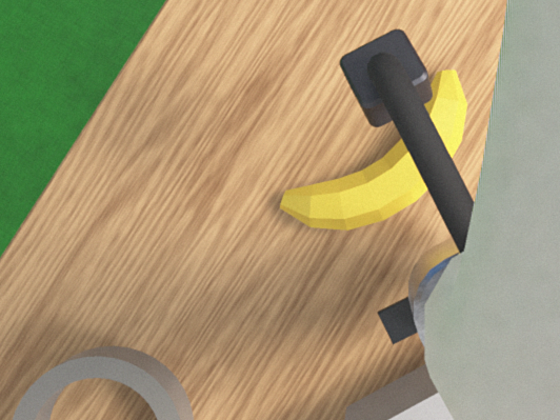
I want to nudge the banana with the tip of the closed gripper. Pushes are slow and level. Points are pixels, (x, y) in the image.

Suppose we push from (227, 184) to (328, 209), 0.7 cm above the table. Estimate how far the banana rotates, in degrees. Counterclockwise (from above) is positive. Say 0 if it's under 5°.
13
